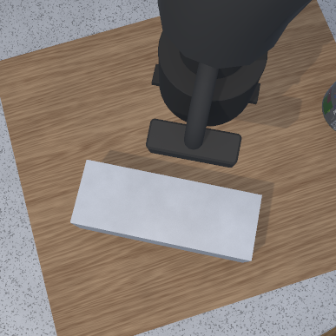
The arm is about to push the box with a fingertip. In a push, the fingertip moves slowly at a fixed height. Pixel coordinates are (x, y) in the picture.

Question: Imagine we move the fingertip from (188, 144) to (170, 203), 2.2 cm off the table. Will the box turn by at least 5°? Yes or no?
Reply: No
